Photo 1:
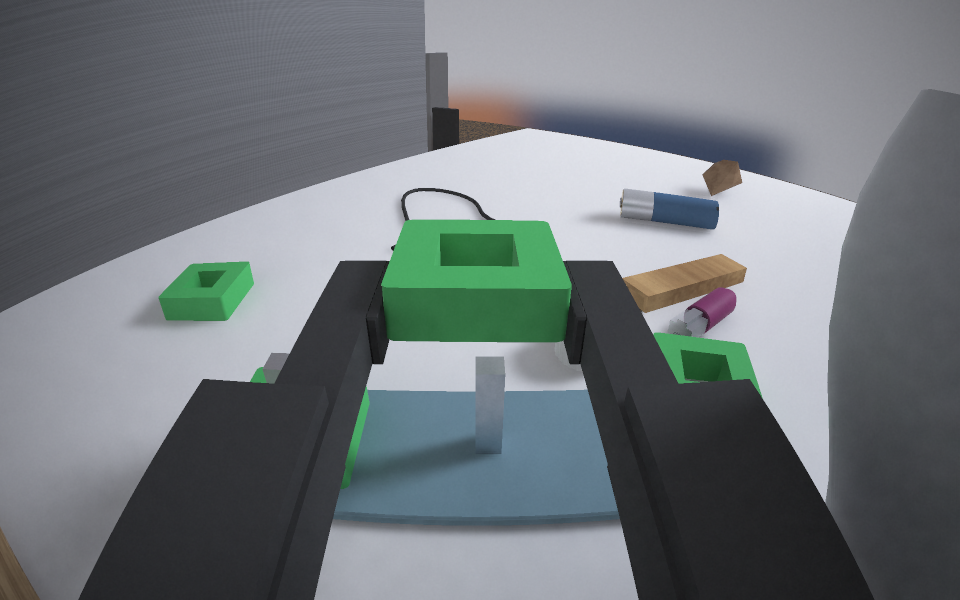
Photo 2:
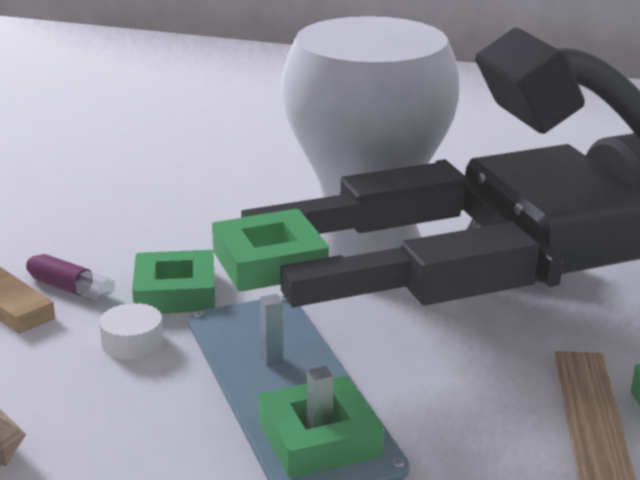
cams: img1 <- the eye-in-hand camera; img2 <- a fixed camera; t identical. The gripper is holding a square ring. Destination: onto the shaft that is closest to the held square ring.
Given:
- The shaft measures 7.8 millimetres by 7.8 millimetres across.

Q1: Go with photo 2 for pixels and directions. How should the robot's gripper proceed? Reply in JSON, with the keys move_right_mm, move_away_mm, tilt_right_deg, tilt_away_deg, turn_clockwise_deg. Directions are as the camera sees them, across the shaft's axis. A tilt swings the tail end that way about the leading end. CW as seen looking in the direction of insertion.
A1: {"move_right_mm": 0.3, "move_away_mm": 4.0, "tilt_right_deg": 0, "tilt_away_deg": 0, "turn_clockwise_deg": 0}

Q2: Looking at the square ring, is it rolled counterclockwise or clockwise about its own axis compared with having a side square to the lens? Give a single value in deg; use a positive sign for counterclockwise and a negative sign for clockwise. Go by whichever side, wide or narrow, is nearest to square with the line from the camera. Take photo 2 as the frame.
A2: 17.6

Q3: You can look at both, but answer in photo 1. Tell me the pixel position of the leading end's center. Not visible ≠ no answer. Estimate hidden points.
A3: (476, 297)

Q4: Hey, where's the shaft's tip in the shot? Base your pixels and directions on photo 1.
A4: (490, 365)

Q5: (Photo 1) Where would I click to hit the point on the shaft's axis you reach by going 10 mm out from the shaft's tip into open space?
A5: (490, 334)

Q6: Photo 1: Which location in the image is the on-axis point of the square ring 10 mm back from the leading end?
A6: (476, 261)

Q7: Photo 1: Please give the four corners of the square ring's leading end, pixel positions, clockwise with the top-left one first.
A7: (407, 263), (544, 264), (566, 343), (385, 341)

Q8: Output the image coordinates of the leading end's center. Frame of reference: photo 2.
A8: (269, 263)

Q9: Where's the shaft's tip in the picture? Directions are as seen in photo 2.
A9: (271, 299)

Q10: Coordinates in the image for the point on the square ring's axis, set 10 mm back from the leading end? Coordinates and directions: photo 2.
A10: (269, 241)

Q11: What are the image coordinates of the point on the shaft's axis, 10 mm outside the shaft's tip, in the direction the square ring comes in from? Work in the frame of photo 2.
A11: (270, 279)

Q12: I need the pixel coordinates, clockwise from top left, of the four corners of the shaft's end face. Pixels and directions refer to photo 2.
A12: (259, 296), (277, 293), (282, 302), (265, 305)

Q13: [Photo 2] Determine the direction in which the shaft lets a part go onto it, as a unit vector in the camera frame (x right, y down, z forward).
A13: [0.00, 0.89, 0.46]

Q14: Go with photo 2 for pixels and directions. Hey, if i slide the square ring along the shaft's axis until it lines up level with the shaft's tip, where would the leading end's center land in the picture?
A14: (270, 304)

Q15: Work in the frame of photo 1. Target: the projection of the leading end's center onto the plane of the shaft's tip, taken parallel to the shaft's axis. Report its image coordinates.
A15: (476, 361)

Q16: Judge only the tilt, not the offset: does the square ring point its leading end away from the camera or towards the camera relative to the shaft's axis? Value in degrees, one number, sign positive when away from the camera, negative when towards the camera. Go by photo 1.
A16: 0.0

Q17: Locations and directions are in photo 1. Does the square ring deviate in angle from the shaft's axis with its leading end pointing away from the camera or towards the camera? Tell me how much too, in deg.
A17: 0.0 degrees
